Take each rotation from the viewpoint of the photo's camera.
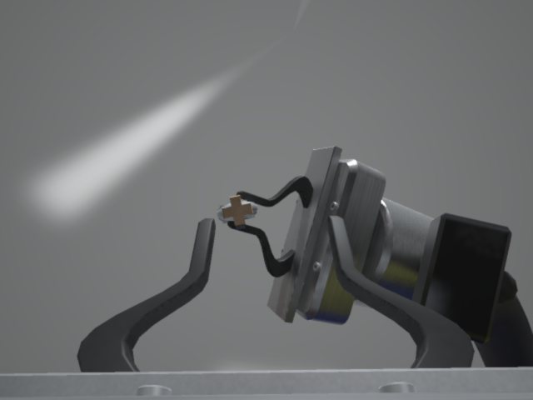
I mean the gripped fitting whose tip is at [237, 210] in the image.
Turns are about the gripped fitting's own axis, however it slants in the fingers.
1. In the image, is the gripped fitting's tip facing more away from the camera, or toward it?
toward
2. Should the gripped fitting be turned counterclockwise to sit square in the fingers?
no
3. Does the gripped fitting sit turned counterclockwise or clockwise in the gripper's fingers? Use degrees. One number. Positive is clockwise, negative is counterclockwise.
-28
